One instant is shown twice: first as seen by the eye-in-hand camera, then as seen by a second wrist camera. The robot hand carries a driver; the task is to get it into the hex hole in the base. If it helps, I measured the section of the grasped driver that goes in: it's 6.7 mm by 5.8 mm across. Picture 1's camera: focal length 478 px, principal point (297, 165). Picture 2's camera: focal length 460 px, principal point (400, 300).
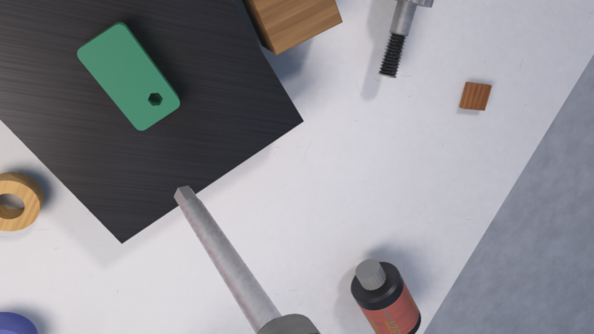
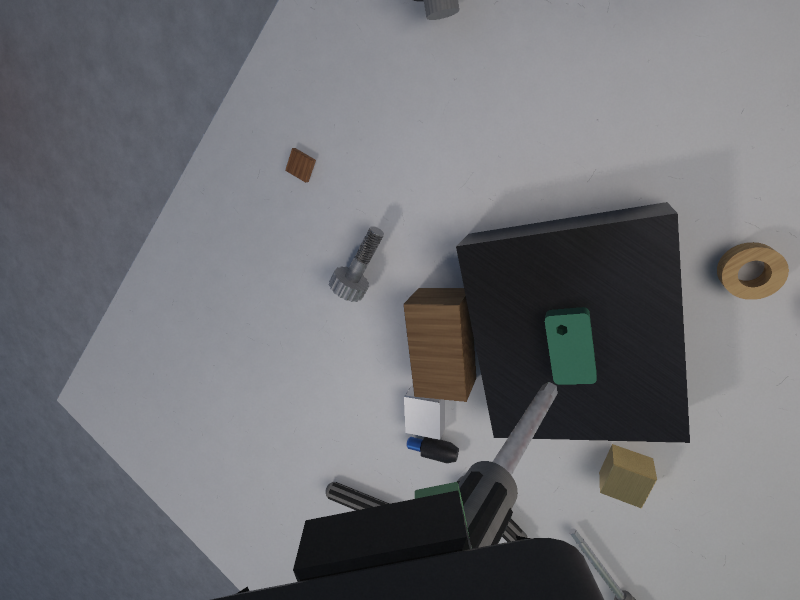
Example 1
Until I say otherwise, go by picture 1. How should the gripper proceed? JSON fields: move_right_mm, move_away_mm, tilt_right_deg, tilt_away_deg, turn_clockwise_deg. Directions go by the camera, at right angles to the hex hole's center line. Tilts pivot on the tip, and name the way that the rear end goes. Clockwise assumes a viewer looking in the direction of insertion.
{"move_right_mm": -5.0, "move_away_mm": -10.5, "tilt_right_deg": -11, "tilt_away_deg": -3, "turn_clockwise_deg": 0}
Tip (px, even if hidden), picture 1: (183, 193)
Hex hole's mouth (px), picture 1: (155, 99)
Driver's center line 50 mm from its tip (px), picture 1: (241, 282)
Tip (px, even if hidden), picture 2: (550, 388)
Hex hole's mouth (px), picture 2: (561, 330)
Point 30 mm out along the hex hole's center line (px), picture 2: (559, 352)
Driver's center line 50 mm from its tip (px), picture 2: (514, 447)
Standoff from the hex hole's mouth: 87.3 mm
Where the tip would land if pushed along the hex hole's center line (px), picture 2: (560, 311)
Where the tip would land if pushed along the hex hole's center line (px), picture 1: (169, 119)
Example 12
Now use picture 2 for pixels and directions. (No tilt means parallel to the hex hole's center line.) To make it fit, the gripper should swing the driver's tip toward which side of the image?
Left
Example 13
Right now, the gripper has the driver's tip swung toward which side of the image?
Right
